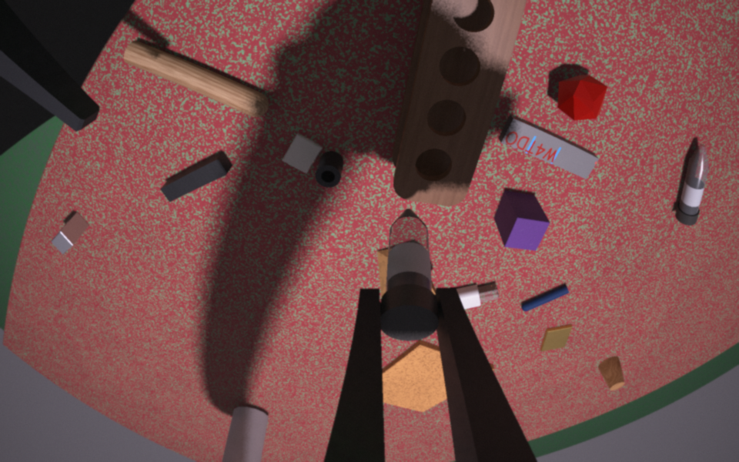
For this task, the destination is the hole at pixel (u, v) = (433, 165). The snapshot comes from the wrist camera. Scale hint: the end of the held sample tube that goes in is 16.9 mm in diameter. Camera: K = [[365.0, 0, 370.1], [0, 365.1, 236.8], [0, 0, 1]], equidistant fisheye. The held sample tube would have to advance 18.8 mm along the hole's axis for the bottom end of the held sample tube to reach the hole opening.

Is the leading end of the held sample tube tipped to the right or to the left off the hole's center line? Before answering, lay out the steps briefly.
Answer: Leading end at [408, 212]
50 mm back along its center line: [408, 292]
If it were straight, that would be at [414, 292]
The difference has a component of 5.9 px to the left
At about 2.73 px/mm, that's 5.9 / 2.73 = 2.2 mm
Its rear end leans asin(2.2 / 50) = 3° that way, so its leading end points to the right
So: Right
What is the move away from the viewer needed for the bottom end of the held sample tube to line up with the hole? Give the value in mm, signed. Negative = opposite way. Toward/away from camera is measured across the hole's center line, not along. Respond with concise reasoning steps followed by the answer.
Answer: Leading end at [408, 212], hole at [433, 165]
Gap along the axis ≈ 18.8 mm
Pushed straight in, it lands at [406, 190]
Its miss has a component of 21.1 px away from the viewer
Scale that way ≈ 1.72 px/mm
Offset = 21.1 / 1.72 = 12.3 mm
So: -12.3
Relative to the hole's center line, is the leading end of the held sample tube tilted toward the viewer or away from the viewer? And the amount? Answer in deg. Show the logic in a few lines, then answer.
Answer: If it were straight, the held sample tube would be seen about 36° from end-on
It's seen about 36° from end-on
Its rear end leans 36 - 36 = 0°
So: 0°
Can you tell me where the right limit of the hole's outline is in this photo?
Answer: [451, 162]
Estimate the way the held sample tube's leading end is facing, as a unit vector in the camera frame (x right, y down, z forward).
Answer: [0.08, -0.64, 0.77]
